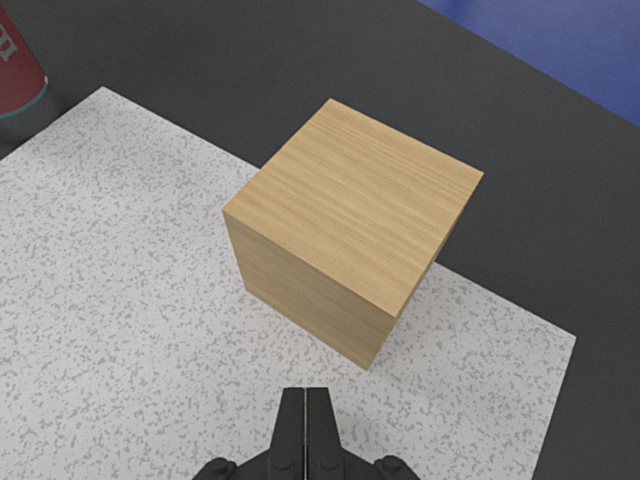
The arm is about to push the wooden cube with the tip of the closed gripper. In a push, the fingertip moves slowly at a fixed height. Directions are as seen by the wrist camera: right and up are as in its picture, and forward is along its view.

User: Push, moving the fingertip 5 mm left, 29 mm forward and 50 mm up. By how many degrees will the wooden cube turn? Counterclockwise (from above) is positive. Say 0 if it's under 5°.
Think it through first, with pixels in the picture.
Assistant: The push goes from [305, 412] to [295, 263].
In the picture, it goes mostly up.
The center of mass is at [349, 239]. Projected to the push's height, it's at [344, 264].
The push's line passes left of the center of mass.
Pushing up, left of the center of mass, turns it clockwise.
Answer: -29
